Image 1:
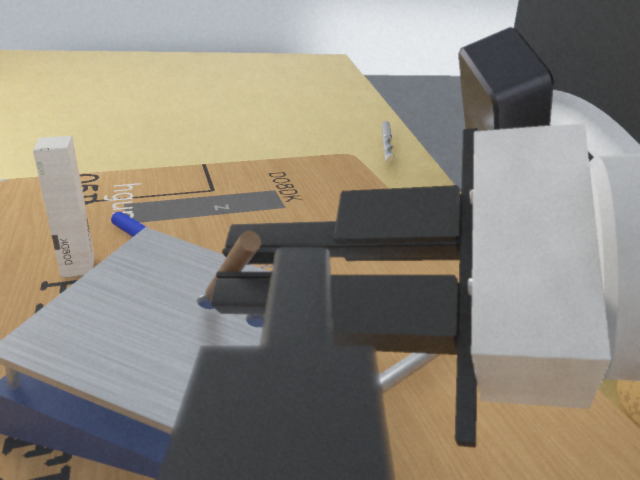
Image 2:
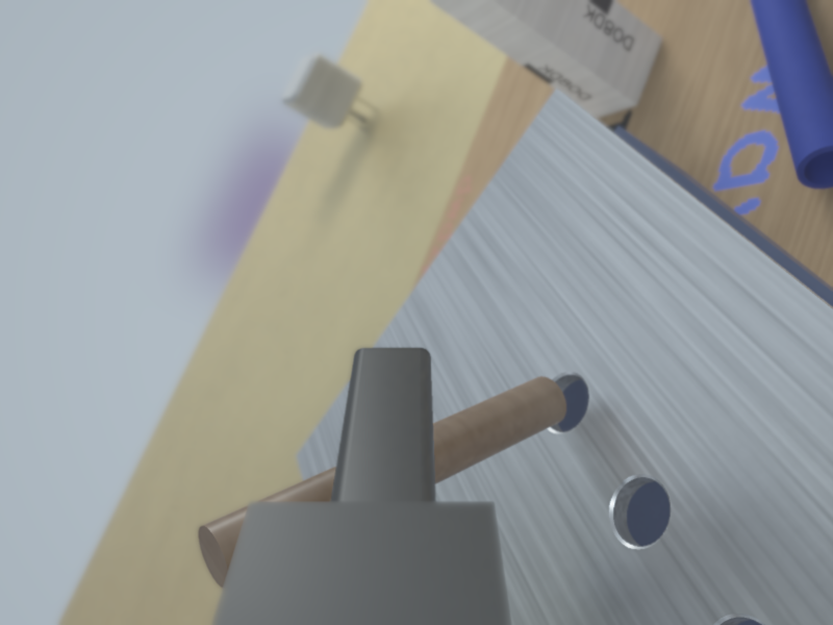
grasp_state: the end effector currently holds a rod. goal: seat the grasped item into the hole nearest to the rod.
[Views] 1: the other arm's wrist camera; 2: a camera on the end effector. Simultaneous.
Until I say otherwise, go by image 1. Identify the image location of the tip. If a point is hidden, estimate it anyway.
(214, 293)
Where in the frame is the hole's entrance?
(208, 301)
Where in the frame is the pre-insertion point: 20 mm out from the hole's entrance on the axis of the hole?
(213, 266)
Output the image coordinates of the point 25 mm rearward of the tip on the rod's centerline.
(227, 273)
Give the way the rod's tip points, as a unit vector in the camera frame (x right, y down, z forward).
[-0.38, 0.40, 0.83]
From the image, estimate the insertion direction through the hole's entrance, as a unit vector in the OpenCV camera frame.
[-0.21, 0.84, 0.51]
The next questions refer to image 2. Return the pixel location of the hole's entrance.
(564, 402)
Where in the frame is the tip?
(547, 400)
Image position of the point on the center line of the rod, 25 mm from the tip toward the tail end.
(431, 454)
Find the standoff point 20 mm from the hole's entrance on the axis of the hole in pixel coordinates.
(477, 370)
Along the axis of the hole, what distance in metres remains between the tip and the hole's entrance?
0.0056 m
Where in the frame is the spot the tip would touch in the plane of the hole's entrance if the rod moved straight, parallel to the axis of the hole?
(570, 408)
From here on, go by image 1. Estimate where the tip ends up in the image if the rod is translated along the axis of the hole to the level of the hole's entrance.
(212, 302)
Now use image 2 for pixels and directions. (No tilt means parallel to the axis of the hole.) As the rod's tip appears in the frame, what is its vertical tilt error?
Tip tilted up
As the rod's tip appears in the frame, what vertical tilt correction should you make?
Tip tilted down
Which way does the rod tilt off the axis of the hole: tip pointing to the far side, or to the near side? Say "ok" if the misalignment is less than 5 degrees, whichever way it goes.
Far side
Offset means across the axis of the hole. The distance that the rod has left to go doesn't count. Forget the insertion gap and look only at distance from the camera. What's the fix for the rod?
Move it away from the camera.
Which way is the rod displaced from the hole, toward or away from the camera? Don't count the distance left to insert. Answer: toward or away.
toward
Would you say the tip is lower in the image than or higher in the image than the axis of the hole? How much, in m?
0.0006 m lower
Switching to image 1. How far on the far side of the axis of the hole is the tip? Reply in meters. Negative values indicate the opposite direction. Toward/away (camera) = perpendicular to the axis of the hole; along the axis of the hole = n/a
-0.0004
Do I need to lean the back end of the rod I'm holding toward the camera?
No.
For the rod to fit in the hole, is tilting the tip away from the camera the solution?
No
